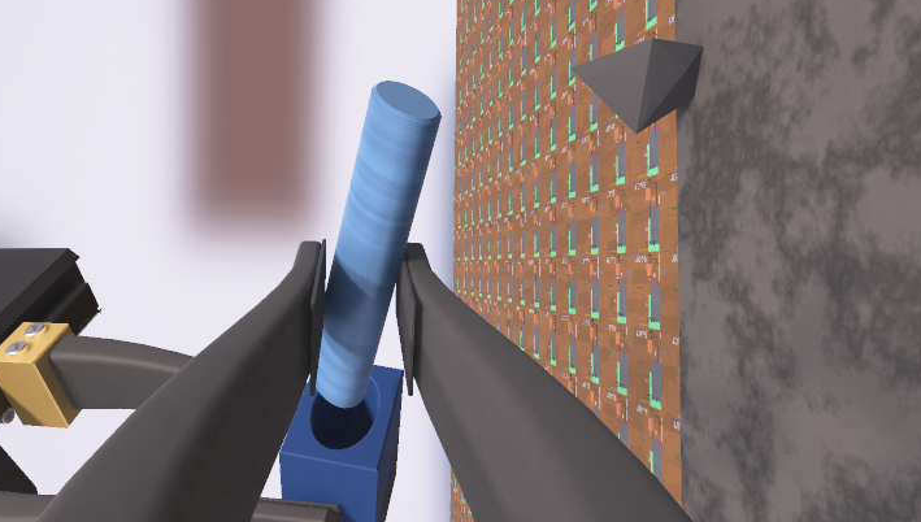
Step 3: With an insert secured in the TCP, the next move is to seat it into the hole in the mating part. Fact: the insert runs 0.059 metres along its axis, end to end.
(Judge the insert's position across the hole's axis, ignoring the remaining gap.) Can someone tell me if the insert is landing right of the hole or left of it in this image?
It's landing left of it.
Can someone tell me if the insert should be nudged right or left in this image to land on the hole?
It should be nudged right.
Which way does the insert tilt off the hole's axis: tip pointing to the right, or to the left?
left
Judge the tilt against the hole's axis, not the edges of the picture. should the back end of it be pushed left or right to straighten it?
left
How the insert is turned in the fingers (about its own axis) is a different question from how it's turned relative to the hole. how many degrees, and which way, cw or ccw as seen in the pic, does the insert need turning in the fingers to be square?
11° cw
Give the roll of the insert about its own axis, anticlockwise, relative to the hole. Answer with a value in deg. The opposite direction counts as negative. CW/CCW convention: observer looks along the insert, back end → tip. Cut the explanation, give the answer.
+23
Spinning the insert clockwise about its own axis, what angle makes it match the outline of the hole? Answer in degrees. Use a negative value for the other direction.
+23
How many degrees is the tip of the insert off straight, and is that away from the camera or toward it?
6°, toward the camera
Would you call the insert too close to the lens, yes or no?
Yes
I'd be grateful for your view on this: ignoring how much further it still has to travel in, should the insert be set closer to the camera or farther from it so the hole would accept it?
farther
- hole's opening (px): (345, 407)
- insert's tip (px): (337, 376)
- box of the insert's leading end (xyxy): [312, 347, 362, 407]
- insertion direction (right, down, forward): [-0.06, 0.84, 0.54]
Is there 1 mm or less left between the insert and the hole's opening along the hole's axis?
no
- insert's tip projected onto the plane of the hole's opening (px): (337, 429)
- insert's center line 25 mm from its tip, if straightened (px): (337, 278)
